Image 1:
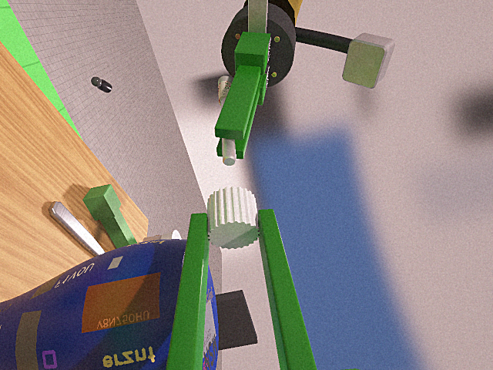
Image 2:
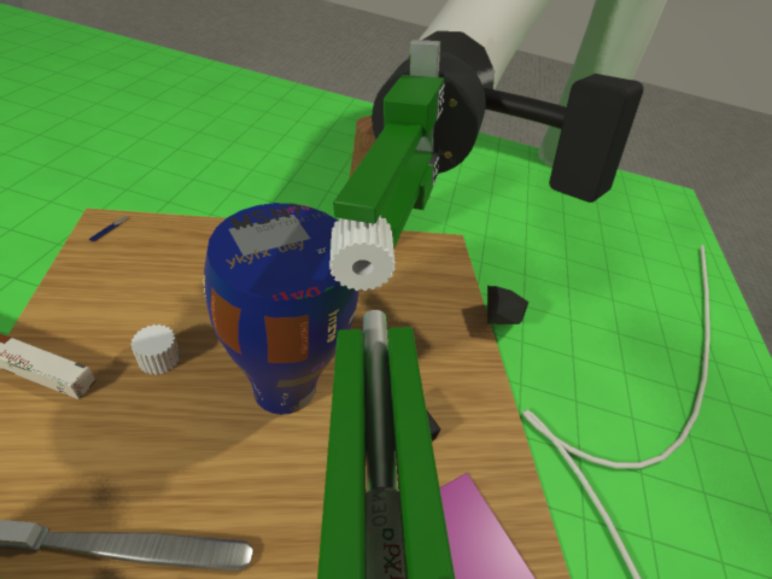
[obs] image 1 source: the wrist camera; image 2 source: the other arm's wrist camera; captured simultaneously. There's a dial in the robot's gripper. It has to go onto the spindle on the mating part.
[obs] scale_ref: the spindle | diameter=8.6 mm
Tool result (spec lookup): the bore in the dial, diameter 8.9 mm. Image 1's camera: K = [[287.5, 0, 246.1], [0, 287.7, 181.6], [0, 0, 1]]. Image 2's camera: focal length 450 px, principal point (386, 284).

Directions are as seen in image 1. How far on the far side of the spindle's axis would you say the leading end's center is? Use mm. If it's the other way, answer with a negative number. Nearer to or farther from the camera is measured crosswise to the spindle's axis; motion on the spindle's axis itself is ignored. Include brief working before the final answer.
Image 1: leading end at (231, 201), spindle at (229, 161)
Image 2: leading end at (362, 267), spindle at (374, 316)
Let g be the gap along the axis, d the offset away from image 1's camera, and s the offset to the right in image 1
s ≈ -0.1 mm
In image 1 it looks 22.8 mm out along the axis: 0.7 g + 0.71 d = 22.8
In image 2 it looks -4.1 mm across the axis (right is positive): -1.0 d = -4.1
Solving: g = 28.4 mm, d = 4.1 mm
So: 4.1

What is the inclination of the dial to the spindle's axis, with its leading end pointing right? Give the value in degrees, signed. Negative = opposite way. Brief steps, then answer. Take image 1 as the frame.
Leading end at (231, 201)
20 mm back along its center line: (233, 231)
If it were straight, that would be at (232, 231)
The difference has a component of 0.7 px right
At about 1.9 px/mm, that's 0.7 / 1.9 = 0.4 mm
Its tail end leans asin(0.4 / 20) = 1° that way, so its leading end points left
So: -1
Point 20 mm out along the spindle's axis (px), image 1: (230, 186)
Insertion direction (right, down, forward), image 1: [-0.08, -0.75, 0.66]
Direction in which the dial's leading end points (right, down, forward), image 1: [-0.09, -0.75, 0.66]
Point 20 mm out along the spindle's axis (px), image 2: (372, 280)
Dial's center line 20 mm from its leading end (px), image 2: (361, 238)
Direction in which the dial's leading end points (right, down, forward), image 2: [0.05, 0.70, -0.72]
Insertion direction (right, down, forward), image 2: [0.05, 0.68, -0.73]
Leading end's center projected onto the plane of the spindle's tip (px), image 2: (363, 316)
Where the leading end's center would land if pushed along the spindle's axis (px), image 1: (229, 166)
